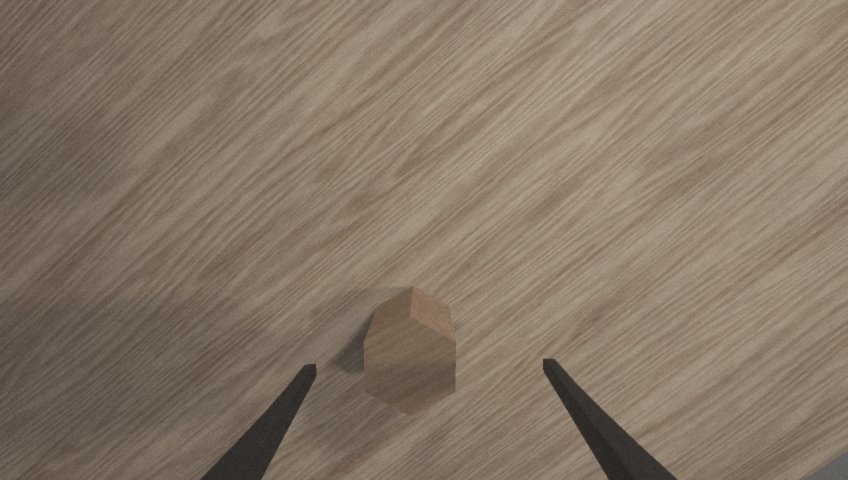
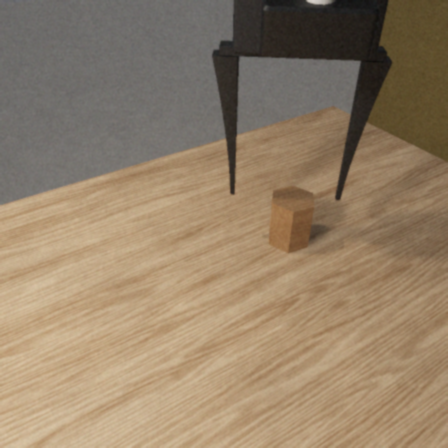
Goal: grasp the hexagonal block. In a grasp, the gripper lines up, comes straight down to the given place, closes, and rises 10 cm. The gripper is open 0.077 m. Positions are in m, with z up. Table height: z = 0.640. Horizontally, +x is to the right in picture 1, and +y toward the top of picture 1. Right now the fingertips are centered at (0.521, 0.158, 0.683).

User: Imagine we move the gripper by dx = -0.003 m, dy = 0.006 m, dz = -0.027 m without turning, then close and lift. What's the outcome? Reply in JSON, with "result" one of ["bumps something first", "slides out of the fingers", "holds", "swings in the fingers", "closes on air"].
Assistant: {"result": "holds"}

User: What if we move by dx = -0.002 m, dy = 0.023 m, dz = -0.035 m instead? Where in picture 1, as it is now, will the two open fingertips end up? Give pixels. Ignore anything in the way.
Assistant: (332, 280) and (515, 275)

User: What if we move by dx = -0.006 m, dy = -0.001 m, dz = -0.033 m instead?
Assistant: (322, 335) and (504, 330)

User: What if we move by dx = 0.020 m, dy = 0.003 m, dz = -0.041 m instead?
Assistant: (386, 320) and (561, 315)

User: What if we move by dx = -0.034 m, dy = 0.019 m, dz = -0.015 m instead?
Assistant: (233, 304) and (441, 298)

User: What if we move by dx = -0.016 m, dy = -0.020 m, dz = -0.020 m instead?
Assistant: (291, 394) and (484, 389)

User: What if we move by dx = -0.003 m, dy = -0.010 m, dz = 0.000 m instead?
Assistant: (307, 398) and (531, 393)

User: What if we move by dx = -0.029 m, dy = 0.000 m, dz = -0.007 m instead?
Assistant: (240, 360) and (454, 354)
